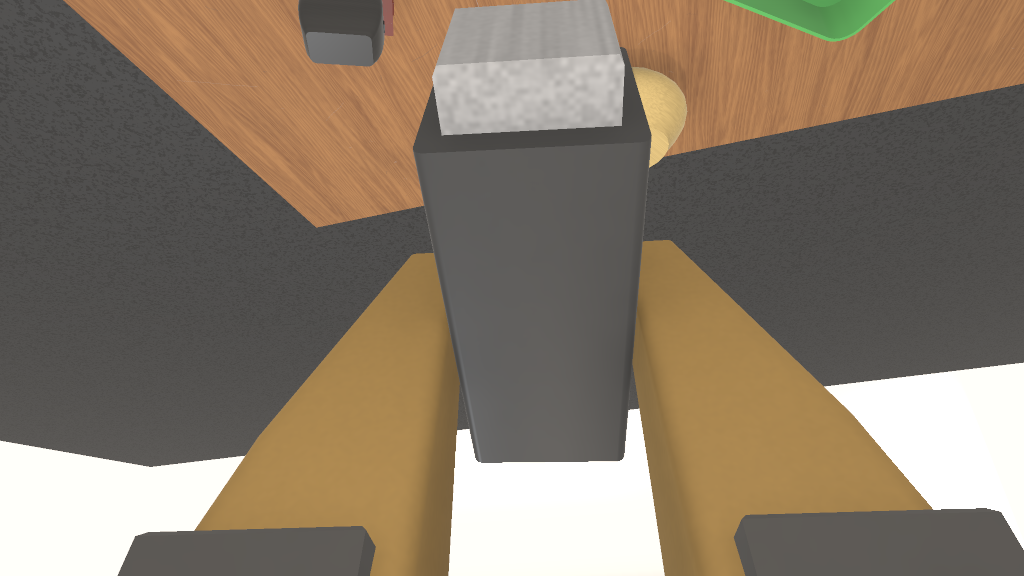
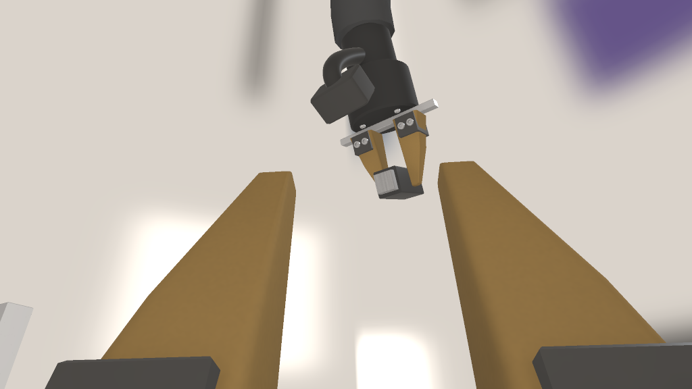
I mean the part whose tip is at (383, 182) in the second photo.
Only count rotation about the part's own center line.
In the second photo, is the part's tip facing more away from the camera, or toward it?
Toward
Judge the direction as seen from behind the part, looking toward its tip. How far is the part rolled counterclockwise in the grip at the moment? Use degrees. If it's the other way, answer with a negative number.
1
